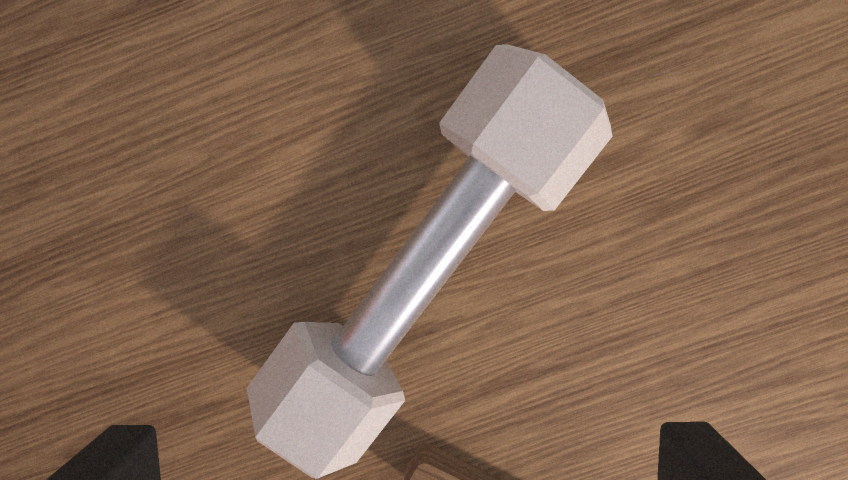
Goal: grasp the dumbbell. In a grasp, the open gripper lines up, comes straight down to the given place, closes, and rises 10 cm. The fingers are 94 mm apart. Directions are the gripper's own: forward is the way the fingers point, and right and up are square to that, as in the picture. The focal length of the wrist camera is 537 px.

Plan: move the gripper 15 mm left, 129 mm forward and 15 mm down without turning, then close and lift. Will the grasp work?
No.
